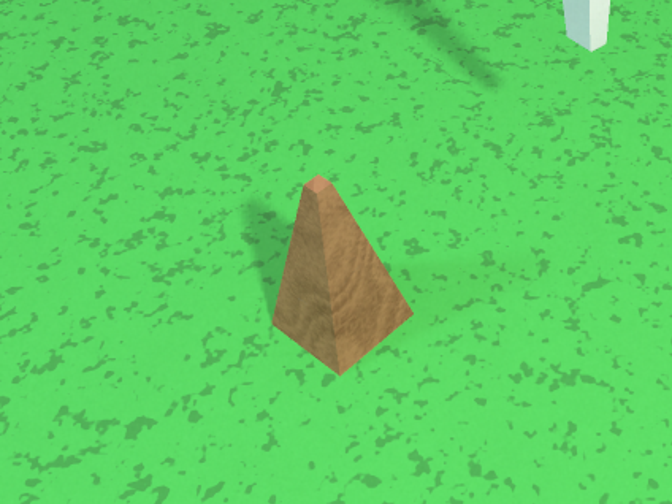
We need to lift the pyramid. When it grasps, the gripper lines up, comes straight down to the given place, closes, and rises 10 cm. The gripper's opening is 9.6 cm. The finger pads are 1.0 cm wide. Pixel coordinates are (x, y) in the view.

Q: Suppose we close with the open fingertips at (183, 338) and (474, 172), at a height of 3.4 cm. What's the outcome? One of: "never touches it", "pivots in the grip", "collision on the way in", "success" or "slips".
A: success
